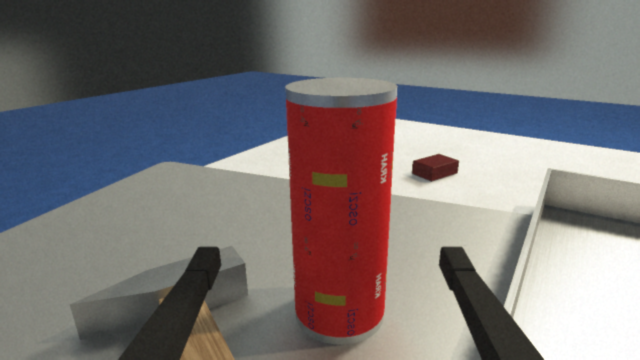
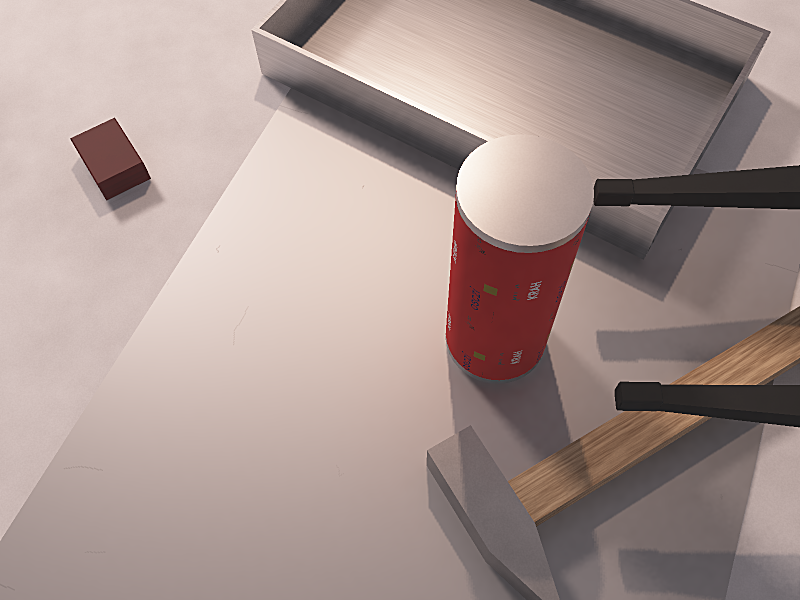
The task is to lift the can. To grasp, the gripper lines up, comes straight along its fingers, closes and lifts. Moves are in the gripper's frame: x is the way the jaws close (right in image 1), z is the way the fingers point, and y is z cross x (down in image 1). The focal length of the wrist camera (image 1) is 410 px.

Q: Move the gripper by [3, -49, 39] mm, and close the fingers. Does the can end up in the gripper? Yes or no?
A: Yes
